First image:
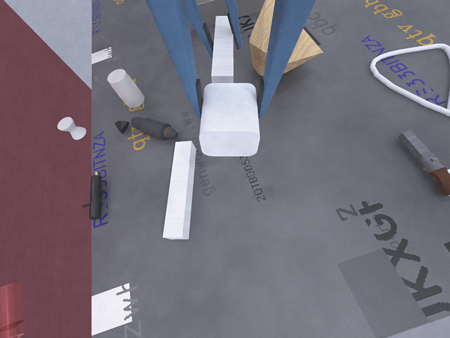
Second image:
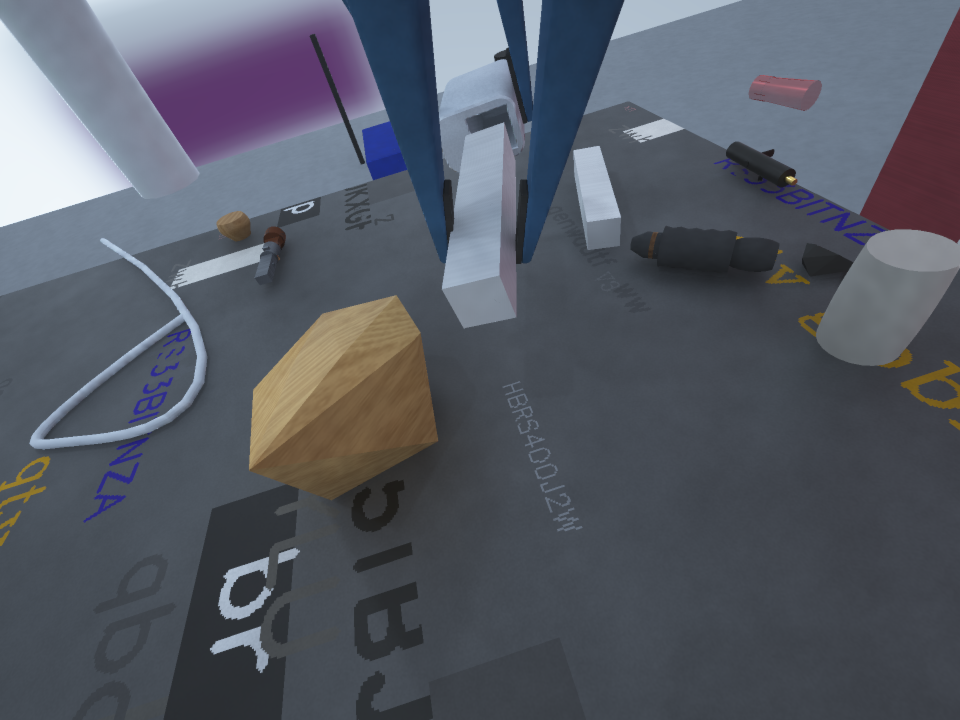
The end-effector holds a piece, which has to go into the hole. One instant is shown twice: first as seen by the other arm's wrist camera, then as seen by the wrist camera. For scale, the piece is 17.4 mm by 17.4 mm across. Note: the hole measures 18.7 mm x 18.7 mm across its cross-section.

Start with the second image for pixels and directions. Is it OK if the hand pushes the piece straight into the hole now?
Yes. It's lined up and straight, so push it straight in.

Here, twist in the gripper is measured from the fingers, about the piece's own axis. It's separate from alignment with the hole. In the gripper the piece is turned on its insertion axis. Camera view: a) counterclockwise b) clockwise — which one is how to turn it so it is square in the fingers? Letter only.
b

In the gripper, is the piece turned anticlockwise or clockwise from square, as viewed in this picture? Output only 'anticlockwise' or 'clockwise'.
anticlockwise
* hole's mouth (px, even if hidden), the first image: [222, 97]
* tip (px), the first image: [222, 85]
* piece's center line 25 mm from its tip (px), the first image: [223, 66]
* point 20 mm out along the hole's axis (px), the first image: [222, 81]
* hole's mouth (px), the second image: [491, 133]
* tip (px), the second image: [491, 148]
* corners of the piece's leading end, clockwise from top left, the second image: [465, 135], [504, 122], [515, 161], [479, 173]
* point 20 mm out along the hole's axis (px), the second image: [490, 154]
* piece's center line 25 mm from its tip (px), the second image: [488, 178]
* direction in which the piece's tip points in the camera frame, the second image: [0.05, -0.79, 0.61]
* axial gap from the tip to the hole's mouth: 14.5 mm
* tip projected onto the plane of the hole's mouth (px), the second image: [492, 133]
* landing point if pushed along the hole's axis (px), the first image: [222, 97]
